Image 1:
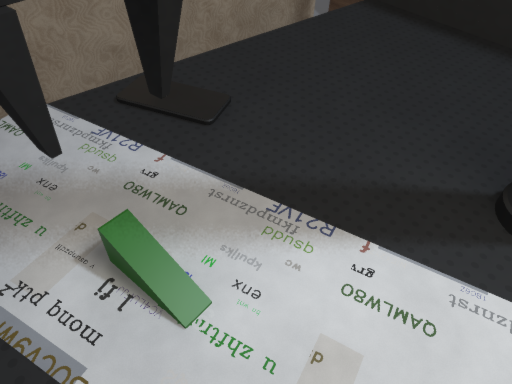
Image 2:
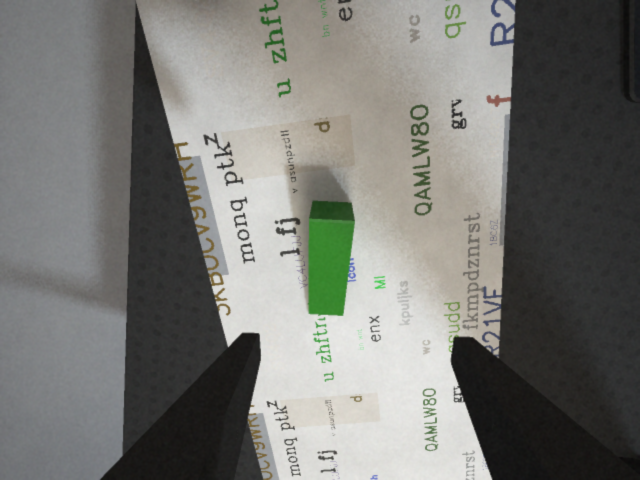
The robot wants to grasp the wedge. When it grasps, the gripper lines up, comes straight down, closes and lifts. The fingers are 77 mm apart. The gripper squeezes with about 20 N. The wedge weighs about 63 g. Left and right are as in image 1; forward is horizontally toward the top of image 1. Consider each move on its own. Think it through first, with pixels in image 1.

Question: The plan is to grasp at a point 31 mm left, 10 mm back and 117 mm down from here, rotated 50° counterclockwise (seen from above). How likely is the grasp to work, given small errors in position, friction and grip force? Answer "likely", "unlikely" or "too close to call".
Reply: Open fingertips: [104, 210] and [99, 283]
Their height above the table: 29 mm
Way in: clear.
The fingers overlap it by 16 mm from their tips.
They meet a corner or a slope.
That's too steep for friction to hold.
Answer: unlikely

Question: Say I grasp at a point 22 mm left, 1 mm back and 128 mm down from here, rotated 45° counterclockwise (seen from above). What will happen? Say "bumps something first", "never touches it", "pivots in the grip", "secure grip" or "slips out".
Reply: Open fingertips: [123, 211] and [113, 282]
Their height above the table: 17 mm
Way in: clear.
The fingers overlap it by 27 mm from their tips.
They meet a corner or a slope.
That's too steep for friction to hold.
Answer: slips out

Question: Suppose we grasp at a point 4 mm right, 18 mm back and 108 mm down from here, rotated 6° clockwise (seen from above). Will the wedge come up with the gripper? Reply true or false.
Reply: Open fingertips: [97, 275] and [178, 220]
Their height above the table: 38 mm
Way in: clear.
Between the pads: nothing. They close 4 mm short of it.
Answer: false

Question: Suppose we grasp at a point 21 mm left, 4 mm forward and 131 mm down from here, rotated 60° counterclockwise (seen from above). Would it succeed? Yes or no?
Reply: Open fingertips: [115, 211] and [130, 276]
Their height above the table: 15 mm
Way in: a finger hits the wedge at [130, 265].
Answer: No

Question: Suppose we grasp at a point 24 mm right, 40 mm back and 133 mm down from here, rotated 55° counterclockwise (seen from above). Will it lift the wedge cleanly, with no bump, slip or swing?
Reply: Open fingertips: [159, 250] and [173, 330]
Their height above the table: 13 mm
Way in: a finger hits the wedge at [148, 232].
Answer: No.

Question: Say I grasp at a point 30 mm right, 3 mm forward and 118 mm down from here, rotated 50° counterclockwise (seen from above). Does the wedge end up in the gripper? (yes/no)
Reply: Open fingertips: [174, 202] and [182, 271]
Their height above the table: 27 mm
Way in: clear.
Between the pads: nothing. They close 5 mm short of it.
Answer: no
